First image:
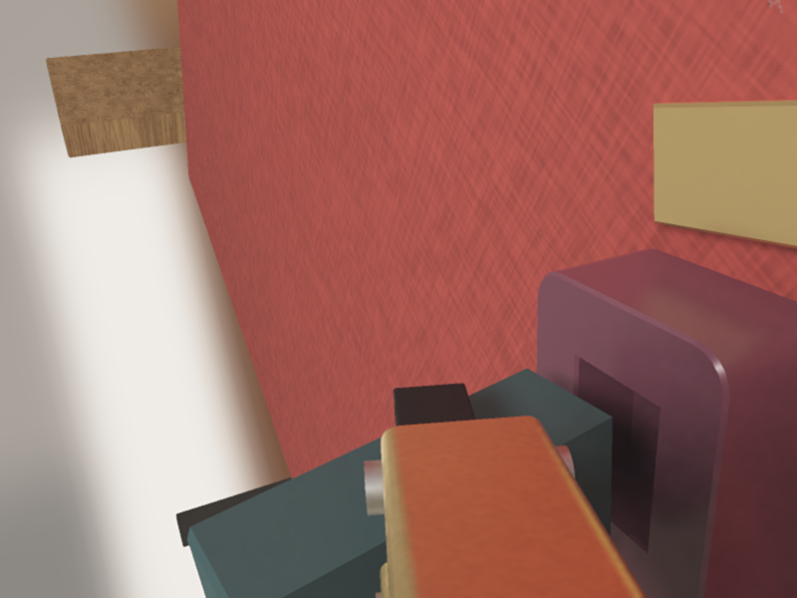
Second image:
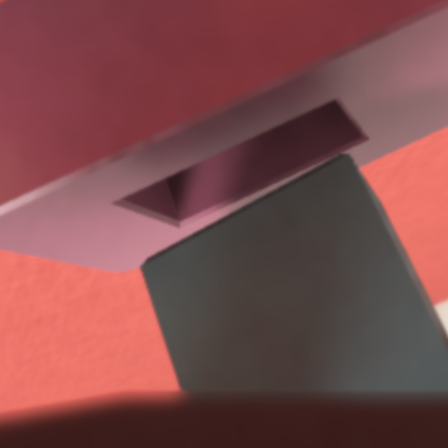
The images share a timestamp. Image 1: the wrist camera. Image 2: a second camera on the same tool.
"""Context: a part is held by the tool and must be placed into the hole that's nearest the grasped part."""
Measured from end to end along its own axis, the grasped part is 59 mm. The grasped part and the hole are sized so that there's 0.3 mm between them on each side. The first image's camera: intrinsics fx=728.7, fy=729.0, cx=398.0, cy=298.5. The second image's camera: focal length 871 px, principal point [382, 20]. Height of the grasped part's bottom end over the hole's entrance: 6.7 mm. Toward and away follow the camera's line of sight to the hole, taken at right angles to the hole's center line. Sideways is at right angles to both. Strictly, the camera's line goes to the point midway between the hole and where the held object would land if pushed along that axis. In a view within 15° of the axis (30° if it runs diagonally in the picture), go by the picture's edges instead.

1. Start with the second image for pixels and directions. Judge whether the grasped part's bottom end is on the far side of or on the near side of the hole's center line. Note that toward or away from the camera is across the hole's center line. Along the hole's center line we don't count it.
Far side

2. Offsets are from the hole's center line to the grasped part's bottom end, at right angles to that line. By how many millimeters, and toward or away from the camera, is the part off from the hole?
1.5 mm away from the camera.

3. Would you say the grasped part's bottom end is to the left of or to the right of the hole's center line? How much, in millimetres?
Left, 0.5 mm

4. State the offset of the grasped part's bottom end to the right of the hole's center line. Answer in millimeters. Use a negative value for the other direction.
-0.5

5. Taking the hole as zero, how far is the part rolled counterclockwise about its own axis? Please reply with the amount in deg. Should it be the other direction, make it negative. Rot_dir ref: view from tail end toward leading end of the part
-1.2

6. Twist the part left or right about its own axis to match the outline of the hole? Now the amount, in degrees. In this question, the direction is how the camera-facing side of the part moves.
Left, 1.2°

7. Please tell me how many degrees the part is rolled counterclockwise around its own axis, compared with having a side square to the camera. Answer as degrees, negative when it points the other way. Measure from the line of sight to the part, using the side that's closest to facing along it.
+9.9

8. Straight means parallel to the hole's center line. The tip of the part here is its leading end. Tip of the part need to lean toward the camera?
Yes

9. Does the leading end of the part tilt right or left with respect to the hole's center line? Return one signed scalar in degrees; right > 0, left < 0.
-2.5

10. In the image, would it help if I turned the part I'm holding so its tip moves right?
Yes

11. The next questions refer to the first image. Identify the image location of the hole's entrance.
[610, 451]

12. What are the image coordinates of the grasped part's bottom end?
[572, 454]

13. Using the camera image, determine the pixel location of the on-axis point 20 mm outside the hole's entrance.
[506, 488]

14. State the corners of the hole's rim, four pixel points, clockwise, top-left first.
[576, 358], [657, 409], [645, 548], [572, 484]

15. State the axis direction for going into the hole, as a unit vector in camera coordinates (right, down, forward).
[0.91, -0.21, 0.36]

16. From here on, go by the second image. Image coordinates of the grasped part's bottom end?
[268, 224]

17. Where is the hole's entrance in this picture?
[252, 168]

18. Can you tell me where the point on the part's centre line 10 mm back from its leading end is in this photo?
[300, 302]

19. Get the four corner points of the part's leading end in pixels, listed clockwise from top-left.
[148, 257], [340, 153], [370, 197], [203, 287]

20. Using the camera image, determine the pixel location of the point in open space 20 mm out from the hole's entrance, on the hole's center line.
[312, 332]

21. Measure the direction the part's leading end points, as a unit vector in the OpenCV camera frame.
[-0.43, -0.75, 0.50]

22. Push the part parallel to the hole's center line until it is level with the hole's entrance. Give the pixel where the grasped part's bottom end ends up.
[249, 173]

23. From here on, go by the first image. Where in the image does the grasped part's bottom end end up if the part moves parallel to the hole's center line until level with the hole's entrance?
[605, 442]
